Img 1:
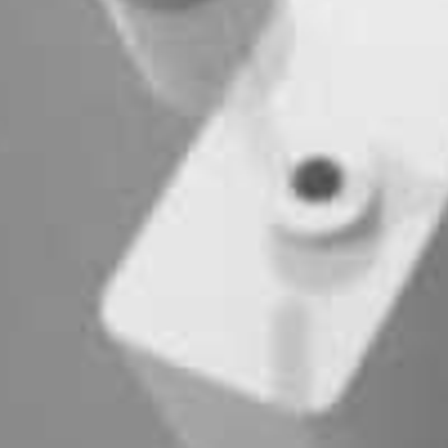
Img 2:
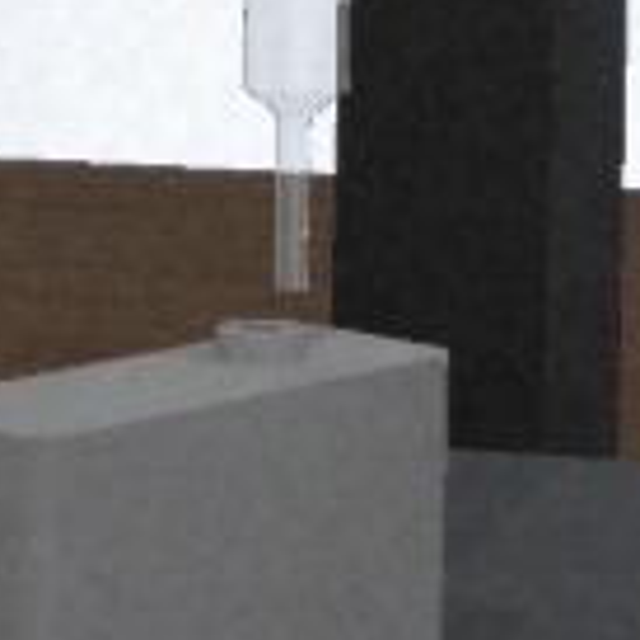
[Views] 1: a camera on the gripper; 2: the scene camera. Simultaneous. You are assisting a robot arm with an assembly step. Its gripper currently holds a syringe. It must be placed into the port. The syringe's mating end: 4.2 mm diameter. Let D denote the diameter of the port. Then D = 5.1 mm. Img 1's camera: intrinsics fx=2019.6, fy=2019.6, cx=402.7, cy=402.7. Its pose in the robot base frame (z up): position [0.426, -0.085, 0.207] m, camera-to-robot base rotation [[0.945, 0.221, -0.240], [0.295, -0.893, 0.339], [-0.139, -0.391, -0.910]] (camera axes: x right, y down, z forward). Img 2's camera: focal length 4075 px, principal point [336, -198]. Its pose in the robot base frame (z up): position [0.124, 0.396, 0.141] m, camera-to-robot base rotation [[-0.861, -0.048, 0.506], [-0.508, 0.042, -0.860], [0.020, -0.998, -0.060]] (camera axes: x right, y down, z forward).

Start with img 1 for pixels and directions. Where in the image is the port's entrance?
[317, 179]

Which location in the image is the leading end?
[272, 171]

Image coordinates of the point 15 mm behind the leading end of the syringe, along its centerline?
[239, 92]

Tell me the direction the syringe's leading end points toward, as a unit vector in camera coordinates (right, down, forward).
[0.12, 0.31, 0.94]

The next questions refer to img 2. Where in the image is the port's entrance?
[260, 327]

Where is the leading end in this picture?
[290, 289]

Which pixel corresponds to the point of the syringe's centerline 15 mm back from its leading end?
[293, 160]

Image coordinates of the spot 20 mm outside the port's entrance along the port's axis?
[264, 156]

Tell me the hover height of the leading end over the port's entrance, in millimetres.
4.4

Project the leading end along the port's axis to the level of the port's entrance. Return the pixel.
[289, 327]

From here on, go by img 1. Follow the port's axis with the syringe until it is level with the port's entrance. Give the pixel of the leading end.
[282, 195]

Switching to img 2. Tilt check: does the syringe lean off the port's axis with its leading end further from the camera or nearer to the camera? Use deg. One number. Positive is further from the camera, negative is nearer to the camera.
-5

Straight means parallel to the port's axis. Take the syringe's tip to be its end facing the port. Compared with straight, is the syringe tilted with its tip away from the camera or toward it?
It's tilted with its tip toward the camera.

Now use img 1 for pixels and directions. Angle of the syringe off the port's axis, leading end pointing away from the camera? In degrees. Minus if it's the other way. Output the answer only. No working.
+5
